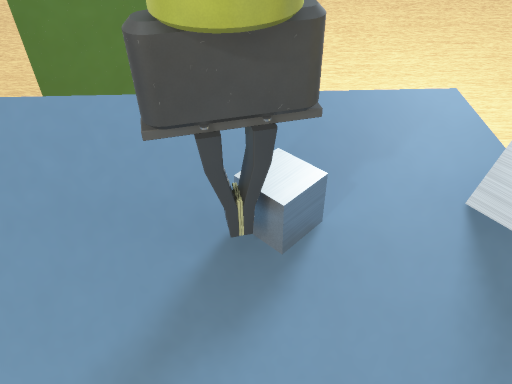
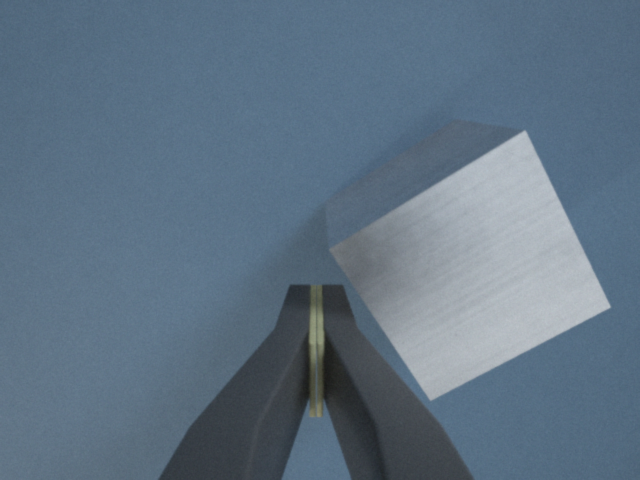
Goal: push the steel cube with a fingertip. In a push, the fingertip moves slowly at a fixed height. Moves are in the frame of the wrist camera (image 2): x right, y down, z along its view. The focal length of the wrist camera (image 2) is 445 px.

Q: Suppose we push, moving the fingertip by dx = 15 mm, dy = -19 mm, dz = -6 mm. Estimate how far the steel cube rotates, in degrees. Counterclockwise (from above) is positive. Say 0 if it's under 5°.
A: -26
